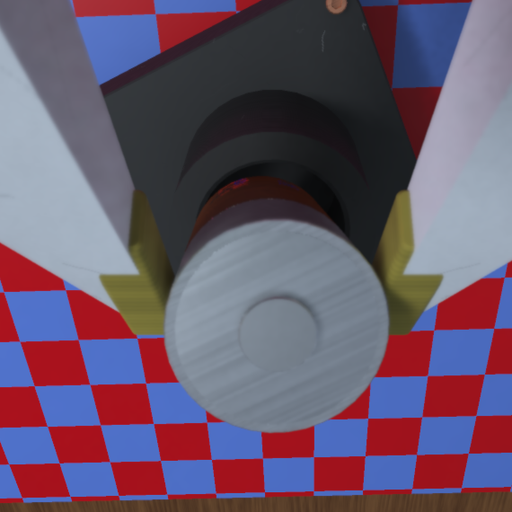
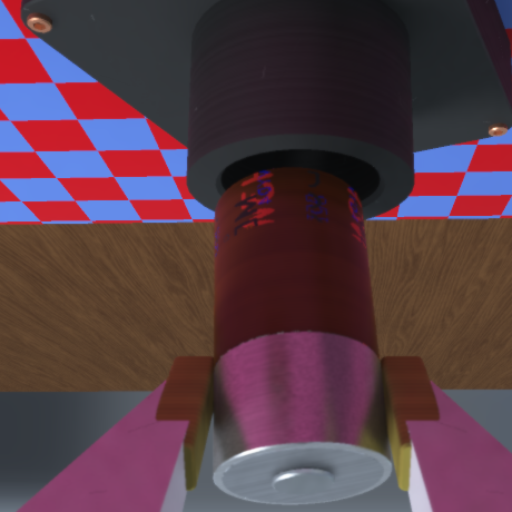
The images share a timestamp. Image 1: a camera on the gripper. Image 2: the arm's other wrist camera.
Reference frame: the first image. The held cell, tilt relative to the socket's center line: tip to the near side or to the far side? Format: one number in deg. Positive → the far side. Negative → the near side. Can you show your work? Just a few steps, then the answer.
If it were straight, the held cell would be seen about 29° from end-on
It's seen about 12° from end-on
Its rear end leans 29 - 12 = 17° to the near side, so its tip points to the far side
Answer: 17
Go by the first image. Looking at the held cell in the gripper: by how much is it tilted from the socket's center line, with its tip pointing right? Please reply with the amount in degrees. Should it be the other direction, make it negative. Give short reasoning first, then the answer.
Tip at [261, 246]
50 mm back along its center line: [273, 309]
If it were straight, that would be at [258, 386]
The difference has a component of 14.6 px right
At about 5.99 px/mm, that's 14.6 / 5.99 = 2.4 mm
Its rear end leans asin(2.4 / 50) = 3° that way, so its tip points left
Answer: -3
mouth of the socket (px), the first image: [272, 233]
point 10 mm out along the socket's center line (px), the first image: [272, 253]
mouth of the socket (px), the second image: [300, 187]
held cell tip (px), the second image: [288, 216]
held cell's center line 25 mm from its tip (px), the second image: [293, 311]
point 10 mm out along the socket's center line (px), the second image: [300, 229]
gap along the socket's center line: 7.0 mm
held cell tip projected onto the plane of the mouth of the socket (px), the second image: [288, 187]
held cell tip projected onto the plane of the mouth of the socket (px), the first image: [262, 232]
